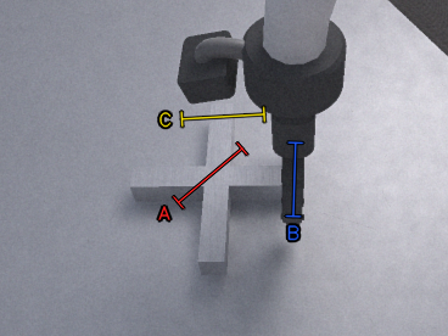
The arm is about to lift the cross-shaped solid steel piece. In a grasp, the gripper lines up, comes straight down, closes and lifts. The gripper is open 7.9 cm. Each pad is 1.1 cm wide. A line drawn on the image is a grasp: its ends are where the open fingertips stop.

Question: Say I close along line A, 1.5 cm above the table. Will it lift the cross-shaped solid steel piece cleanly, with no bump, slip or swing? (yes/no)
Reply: yes
